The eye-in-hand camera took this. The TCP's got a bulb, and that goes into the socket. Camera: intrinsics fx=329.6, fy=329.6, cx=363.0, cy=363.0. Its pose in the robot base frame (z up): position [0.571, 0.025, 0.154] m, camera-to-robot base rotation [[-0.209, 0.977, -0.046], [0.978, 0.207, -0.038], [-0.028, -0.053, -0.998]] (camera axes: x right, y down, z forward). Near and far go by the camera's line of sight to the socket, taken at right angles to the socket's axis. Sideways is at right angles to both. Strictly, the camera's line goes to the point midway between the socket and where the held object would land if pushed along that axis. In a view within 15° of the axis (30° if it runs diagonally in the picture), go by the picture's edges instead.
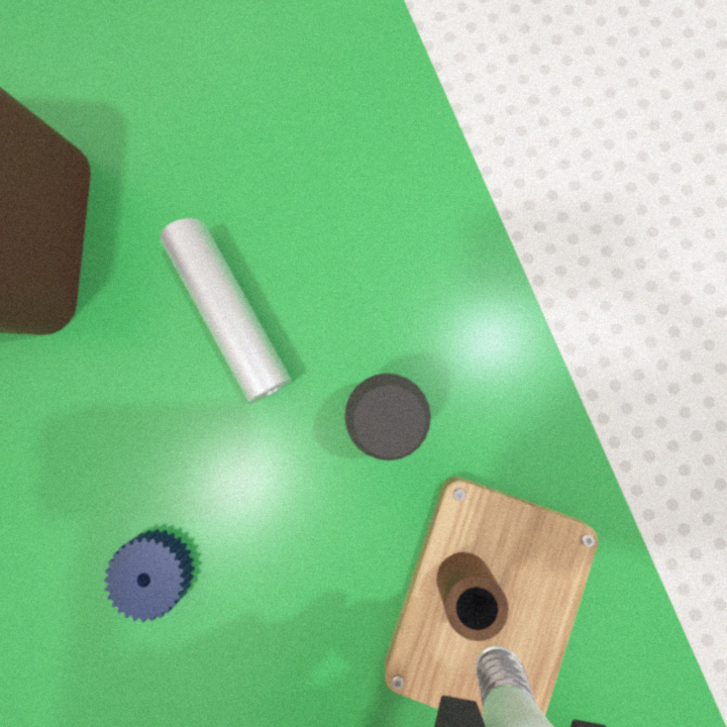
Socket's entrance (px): [476, 608]
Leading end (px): [499, 668]
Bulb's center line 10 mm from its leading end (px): [508, 701]
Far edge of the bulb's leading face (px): [509, 691]
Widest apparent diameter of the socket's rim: 44 px
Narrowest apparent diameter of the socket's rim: 42 px
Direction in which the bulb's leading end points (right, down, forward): [0.17, 0.04, 0.98]
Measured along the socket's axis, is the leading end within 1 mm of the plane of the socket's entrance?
No
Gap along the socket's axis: 25 mm
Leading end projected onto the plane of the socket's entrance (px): [473, 609]
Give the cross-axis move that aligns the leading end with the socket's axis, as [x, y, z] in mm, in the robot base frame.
[-0.5, 1.4, 0.0]
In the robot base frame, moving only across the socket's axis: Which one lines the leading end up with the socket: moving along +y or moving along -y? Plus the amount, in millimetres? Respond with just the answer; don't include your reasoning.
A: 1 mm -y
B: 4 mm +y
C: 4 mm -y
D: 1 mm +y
D
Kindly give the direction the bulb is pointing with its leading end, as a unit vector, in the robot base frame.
[-0.04, 0.14, -0.99]
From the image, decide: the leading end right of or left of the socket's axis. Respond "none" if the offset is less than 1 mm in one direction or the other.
Left
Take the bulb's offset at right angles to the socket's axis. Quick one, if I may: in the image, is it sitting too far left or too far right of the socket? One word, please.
left
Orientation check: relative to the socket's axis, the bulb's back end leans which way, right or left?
Left
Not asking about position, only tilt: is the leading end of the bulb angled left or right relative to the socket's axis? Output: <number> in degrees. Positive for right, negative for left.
+7.8
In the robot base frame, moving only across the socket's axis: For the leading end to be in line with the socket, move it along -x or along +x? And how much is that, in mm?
0 mm
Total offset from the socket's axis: 1 mm
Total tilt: 8.3°
